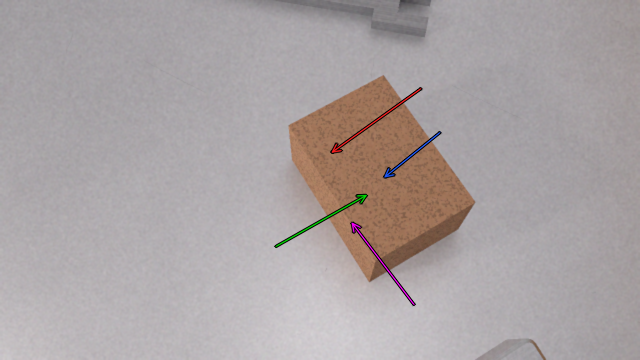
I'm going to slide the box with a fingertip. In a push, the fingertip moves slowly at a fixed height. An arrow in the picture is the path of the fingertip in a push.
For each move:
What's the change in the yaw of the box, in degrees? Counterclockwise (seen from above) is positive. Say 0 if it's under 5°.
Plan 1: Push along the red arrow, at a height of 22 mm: 25
